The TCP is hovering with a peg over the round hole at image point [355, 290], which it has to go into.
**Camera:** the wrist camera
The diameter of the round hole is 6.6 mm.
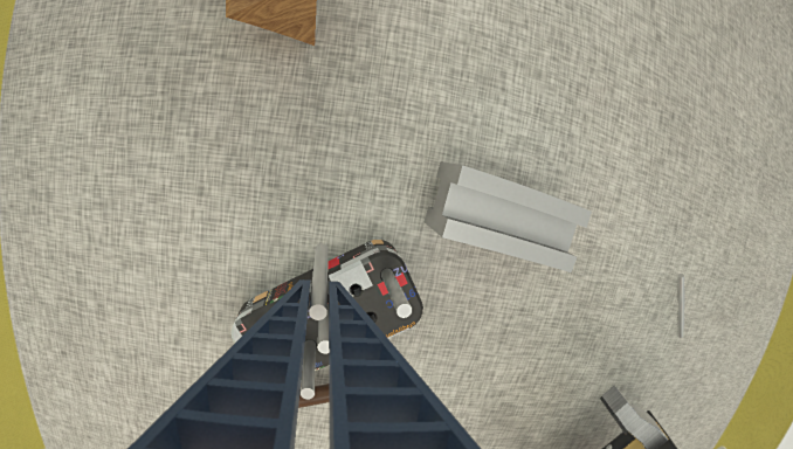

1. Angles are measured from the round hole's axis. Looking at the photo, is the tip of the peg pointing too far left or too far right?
It's pointing too far right.
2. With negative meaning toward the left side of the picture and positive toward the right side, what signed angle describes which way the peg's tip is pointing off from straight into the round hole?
+2°
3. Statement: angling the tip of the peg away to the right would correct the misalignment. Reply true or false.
false
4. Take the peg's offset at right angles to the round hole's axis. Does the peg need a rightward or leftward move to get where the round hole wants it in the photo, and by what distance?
Rightward, 14.2 mm
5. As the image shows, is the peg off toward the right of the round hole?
No
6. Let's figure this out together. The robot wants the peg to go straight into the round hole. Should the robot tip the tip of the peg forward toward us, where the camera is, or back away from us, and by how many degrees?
Back away from us, 5 degrees.
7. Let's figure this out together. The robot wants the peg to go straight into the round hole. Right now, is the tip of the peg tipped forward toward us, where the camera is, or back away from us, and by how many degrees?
Forward toward us, 5 degrees.
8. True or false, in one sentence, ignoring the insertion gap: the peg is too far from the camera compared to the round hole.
False, it is not too far from the camera.
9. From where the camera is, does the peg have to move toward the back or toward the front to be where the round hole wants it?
back
